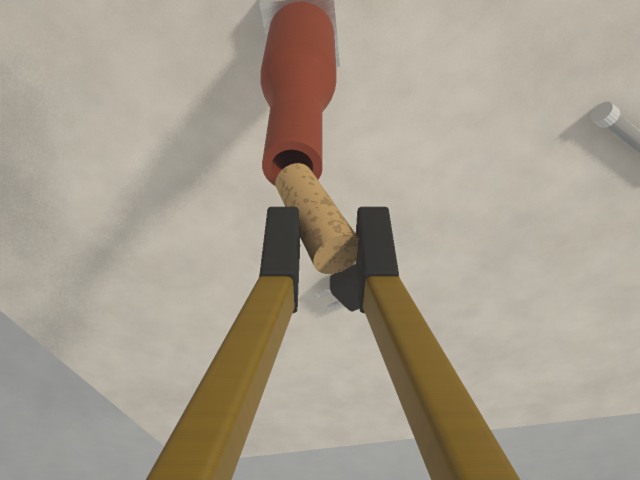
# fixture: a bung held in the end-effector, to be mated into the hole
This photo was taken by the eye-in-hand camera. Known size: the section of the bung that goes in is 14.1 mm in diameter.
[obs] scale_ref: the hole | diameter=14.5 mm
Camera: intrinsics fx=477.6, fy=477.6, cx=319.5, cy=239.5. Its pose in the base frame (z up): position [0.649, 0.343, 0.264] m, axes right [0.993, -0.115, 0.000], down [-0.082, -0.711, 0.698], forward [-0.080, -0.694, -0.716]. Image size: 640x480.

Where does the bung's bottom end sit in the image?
[294, 180]
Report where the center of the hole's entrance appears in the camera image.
[292, 167]
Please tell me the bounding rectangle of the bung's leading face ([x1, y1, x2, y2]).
[275, 163, 312, 195]
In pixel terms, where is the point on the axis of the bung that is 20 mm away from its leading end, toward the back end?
[315, 217]
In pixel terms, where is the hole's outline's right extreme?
[313, 168]
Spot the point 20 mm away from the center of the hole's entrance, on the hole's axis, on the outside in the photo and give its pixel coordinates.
[289, 204]
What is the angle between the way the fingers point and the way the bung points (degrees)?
22
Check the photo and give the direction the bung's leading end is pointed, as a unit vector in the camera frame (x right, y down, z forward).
[-0.37, -0.65, 0.67]
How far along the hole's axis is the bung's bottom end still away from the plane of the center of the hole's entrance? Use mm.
7.6 mm
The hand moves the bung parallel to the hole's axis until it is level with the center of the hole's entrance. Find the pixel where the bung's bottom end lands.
[294, 166]
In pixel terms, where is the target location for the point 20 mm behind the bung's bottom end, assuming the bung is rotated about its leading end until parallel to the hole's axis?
[291, 220]
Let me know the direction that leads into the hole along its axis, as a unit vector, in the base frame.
[0.00, 0.00, -1.00]
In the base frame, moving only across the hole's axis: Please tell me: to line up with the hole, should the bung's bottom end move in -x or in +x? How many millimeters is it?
0.9 mm -x
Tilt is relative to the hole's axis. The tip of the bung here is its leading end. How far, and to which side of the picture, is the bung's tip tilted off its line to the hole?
22° to the left
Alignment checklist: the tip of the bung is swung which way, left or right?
left
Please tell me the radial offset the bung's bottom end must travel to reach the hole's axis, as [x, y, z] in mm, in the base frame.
[-0.9, -0.2, 0.0]
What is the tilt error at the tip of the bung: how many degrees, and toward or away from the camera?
2° away from the camera
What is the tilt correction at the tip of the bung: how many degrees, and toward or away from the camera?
2° toward the camera
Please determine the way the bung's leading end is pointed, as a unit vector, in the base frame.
[-0.37, 0.04, -0.93]
